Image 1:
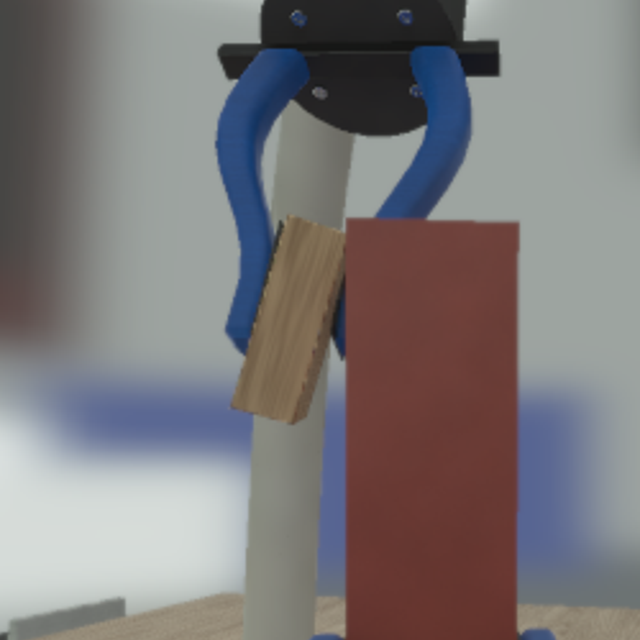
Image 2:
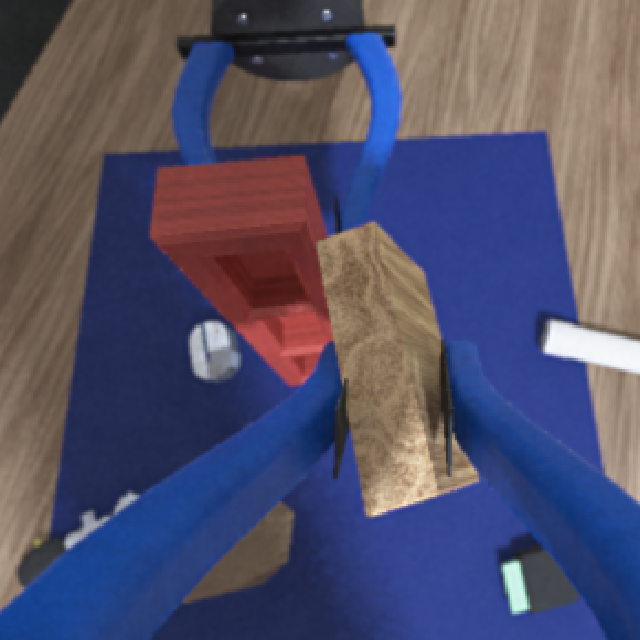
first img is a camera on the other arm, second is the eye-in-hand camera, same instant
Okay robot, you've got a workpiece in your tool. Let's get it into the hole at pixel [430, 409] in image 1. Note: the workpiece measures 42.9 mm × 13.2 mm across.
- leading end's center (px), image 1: (290, 319)
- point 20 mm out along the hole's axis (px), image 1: (432, 407)
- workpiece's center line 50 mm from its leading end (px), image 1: (304, 338)
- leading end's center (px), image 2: (376, 258)
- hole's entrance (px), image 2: (266, 287)
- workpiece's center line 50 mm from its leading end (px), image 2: (428, 481)
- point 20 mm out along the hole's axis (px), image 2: (265, 365)
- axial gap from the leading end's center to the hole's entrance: 2.4 mm
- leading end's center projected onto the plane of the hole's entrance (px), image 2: (375, 248)
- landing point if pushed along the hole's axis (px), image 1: (287, 318)

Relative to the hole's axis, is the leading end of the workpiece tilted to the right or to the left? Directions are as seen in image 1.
right

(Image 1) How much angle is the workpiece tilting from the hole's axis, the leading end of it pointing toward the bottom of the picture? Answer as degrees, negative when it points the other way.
-0.2

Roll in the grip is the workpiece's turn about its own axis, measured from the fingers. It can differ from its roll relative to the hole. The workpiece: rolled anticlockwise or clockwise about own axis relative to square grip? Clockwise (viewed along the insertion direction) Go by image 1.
anticlockwise

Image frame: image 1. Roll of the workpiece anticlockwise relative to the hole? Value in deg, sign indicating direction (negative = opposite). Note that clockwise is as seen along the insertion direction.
15.9

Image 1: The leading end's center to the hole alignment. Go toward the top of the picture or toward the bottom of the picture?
down

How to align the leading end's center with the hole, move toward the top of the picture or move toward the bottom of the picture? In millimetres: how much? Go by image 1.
down, 19.2 mm

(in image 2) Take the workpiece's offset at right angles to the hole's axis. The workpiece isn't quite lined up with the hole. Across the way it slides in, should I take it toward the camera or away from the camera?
away

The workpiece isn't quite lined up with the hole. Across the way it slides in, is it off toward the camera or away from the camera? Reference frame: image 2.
toward
